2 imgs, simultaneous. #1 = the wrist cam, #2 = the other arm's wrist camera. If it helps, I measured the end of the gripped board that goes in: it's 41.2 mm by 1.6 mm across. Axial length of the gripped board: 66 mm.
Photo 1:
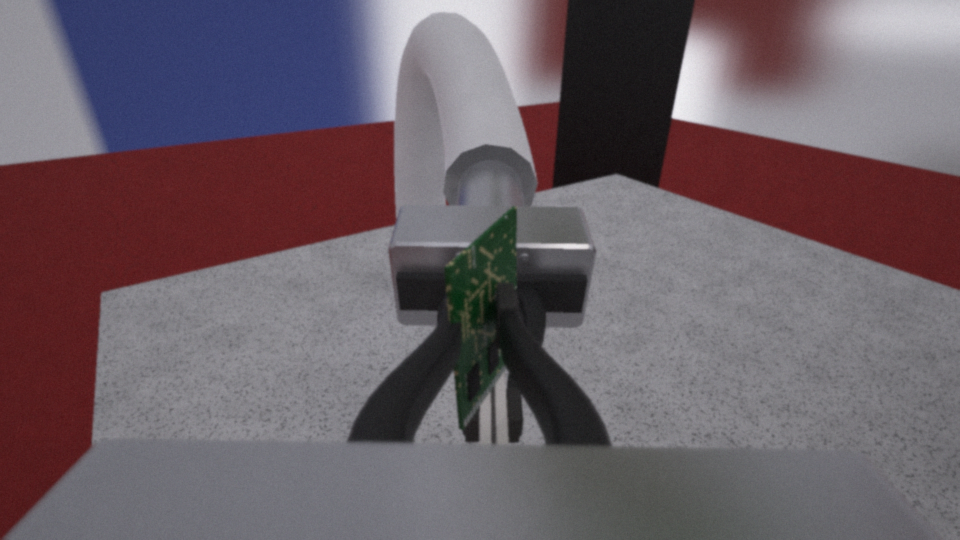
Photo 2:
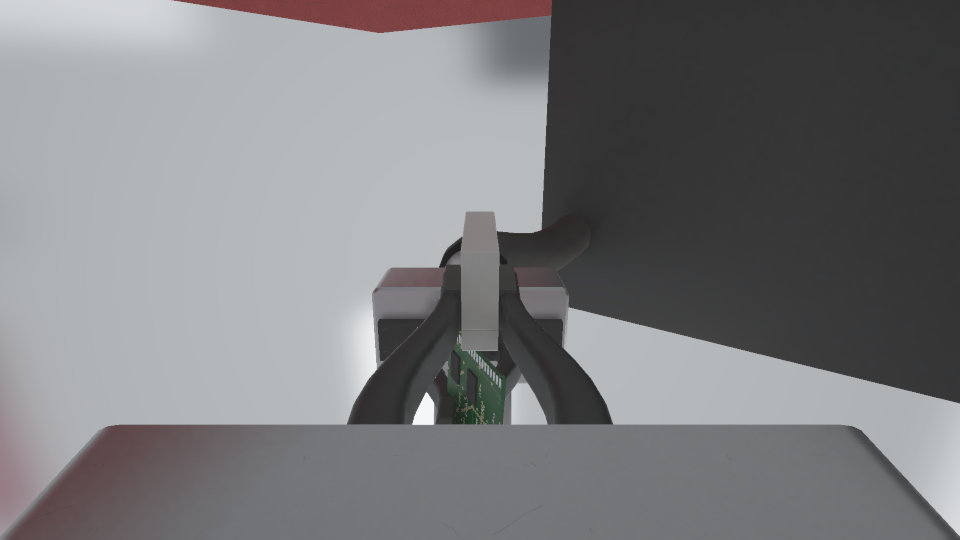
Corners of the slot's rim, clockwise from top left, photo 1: [490, 375], [494, 375], [496, 454], [491, 454]
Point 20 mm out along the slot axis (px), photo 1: [494, 371]
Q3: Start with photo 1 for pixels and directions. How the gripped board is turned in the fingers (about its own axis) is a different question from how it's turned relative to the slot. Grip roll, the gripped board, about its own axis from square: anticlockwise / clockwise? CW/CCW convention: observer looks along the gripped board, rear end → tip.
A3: Clockwise
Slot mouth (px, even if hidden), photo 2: [479, 315]
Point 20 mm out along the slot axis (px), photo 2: [479, 366]
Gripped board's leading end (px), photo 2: [474, 347]
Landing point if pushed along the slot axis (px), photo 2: [474, 311]
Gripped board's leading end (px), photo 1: [489, 389]
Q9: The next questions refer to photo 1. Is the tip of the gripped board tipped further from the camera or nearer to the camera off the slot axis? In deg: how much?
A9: Further, 4°
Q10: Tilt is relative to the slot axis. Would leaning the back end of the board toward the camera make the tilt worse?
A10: Yes
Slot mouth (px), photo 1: [493, 410]
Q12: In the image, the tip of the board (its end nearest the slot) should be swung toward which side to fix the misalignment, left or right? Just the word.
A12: left
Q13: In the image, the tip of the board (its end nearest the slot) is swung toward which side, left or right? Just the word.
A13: right
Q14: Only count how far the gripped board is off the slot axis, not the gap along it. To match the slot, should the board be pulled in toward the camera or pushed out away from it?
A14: Pushed out
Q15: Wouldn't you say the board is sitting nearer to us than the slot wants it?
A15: Yes
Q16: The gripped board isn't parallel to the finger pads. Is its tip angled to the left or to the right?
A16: Right
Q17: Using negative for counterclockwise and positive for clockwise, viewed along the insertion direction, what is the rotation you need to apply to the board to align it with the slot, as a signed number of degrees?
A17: -29°
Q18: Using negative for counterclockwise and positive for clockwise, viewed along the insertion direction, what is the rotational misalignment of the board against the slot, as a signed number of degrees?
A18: +29°
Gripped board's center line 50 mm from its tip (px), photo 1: [485, 278]
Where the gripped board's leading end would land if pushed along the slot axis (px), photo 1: [488, 417]
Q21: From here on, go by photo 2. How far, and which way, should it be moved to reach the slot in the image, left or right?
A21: 2 mm right
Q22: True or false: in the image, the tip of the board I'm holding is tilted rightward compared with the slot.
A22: True
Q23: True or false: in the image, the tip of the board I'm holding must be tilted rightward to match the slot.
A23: False
